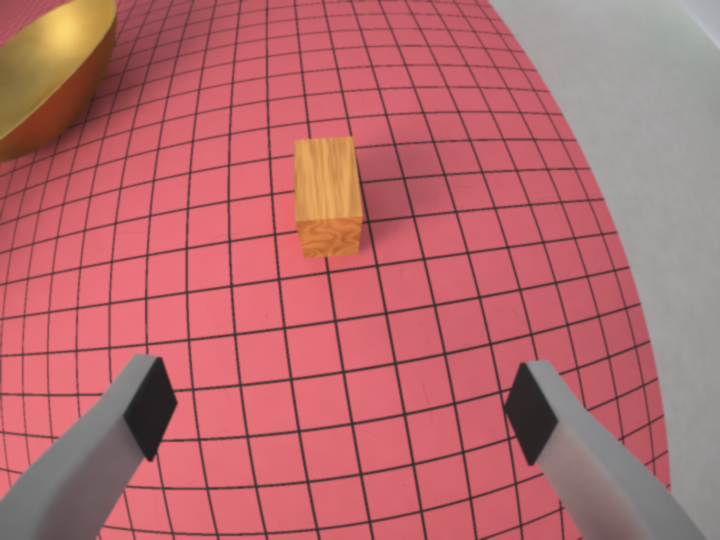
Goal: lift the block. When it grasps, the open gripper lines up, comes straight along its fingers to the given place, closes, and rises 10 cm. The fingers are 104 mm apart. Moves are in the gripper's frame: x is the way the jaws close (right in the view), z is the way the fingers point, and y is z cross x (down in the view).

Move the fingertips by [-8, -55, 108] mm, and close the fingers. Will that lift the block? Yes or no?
Yes
